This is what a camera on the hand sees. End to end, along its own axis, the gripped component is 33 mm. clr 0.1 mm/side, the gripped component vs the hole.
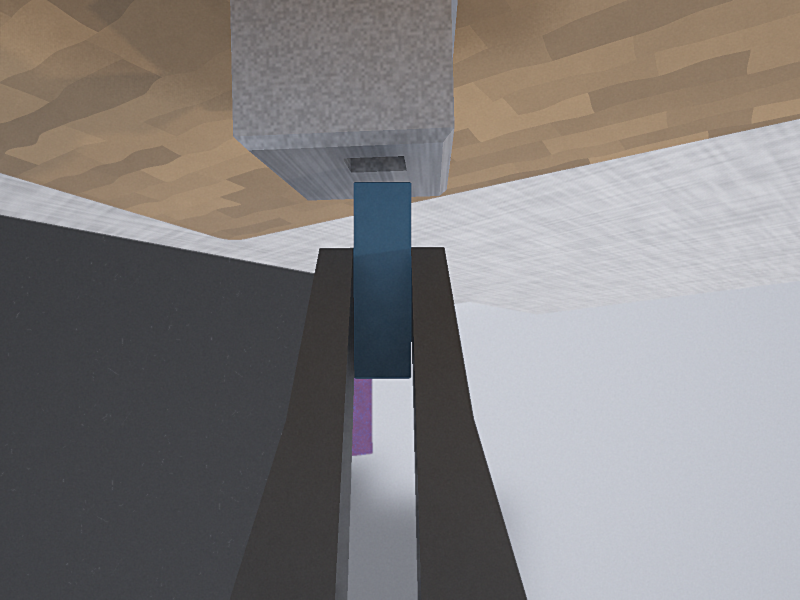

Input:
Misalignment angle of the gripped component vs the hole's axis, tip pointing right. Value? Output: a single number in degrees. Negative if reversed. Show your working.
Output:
Tip at (383, 186)
30 mm back along its center line: (383, 355)
If it were straight, that would be at (387, 355)
The difference has a component of 4.0 px left
At about 5.62 px/mm, that's 4.0 / 5.62 = 0.7 mm
Its rear end leans asin(0.7 / 30) = 1° that way, so its tip points right
Final answer: 1

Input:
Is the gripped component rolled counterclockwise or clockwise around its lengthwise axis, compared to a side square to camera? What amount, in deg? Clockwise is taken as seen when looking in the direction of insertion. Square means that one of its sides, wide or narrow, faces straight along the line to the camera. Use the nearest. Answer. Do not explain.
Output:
1° counterclockwise

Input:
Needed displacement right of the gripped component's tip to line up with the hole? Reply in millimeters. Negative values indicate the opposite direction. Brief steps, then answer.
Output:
Tip at (383, 186), hole at (376, 164)
Gap along the axis ≈ 2.8 mm
Pushed straight in, it lands at (382, 170)
Its miss has a component of 6.4 px right
Scale that way ≈ 5.76 px/mm
Offset = 6.4 / 5.76 = 1.1 mm
Final answer: -1.1

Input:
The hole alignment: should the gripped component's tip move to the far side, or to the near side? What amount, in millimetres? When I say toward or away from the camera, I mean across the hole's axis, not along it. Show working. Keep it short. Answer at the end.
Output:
Tip at (383, 186), hole at (376, 164)
Gap along the axis ≈ 2.8 mm
Pushed straight in, it lands at (382, 170)
Its miss has a component of 6.1 px to the far side
Scale that way ≈ 1.4 px/mm
Offset = 6.1 / 1.4 = 4.4 mm
Final answer: 4.4 mm to the near side

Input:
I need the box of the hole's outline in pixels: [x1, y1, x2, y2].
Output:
[342, 156, 406, 172]

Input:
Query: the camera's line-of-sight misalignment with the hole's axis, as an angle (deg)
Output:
76

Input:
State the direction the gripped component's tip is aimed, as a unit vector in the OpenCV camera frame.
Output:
[0.00, -1.00, -0.02]

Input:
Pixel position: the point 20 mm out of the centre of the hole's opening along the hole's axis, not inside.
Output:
(379, 282)

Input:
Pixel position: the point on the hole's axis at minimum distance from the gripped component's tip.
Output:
(376, 181)
